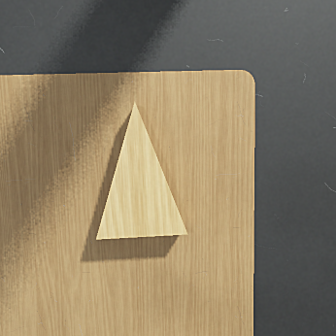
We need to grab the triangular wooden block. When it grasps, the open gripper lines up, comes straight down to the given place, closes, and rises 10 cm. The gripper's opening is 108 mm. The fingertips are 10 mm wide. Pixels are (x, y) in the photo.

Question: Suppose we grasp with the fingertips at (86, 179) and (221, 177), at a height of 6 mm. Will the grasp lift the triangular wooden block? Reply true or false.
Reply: true
